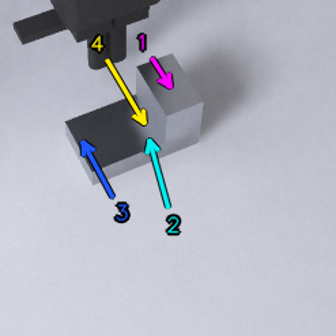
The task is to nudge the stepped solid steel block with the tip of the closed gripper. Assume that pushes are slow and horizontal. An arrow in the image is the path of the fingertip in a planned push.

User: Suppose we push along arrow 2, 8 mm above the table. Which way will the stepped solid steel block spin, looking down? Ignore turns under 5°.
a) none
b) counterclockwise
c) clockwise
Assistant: a
